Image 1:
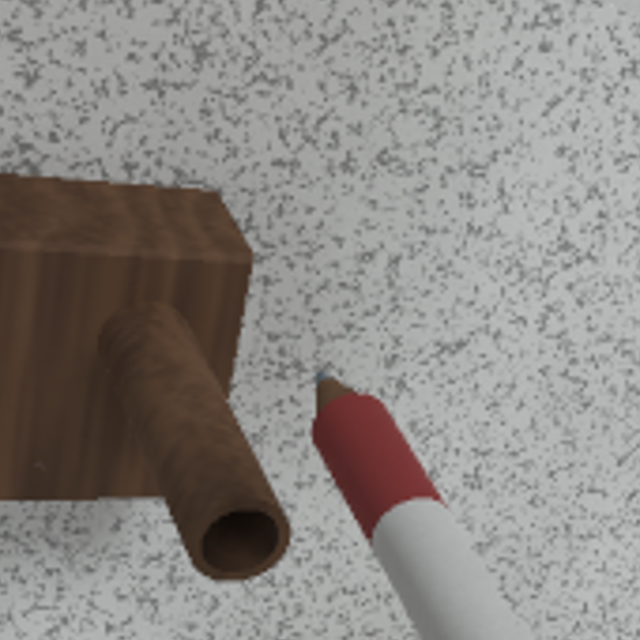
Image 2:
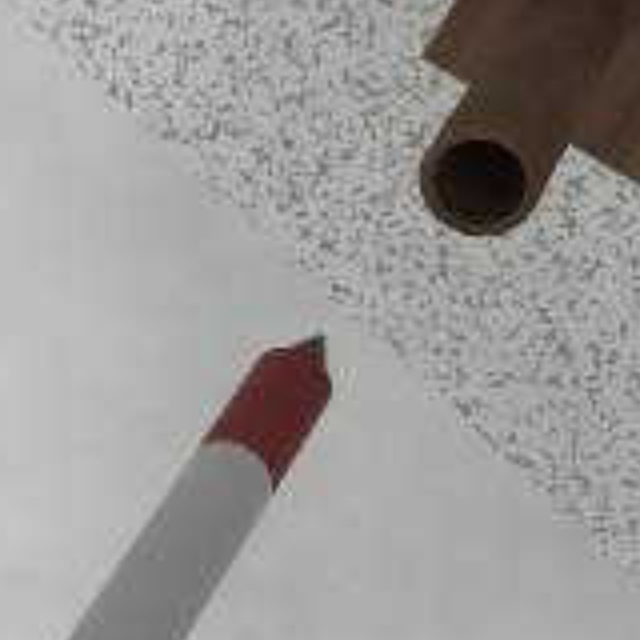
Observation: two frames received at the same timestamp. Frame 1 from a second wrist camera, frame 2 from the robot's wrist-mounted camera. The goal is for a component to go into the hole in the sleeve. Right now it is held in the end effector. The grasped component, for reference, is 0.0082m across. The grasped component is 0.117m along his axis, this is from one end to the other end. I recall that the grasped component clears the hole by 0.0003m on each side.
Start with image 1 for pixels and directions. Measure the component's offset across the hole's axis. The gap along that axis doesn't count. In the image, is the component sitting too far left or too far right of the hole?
Right
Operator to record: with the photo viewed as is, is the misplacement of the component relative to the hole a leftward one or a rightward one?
Rightward
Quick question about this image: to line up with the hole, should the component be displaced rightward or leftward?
It should be displaced leftward.
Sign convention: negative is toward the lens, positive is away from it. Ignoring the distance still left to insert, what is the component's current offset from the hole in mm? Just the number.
-17
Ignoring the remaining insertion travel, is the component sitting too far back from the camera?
No.
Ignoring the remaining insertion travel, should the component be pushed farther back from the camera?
Yes.
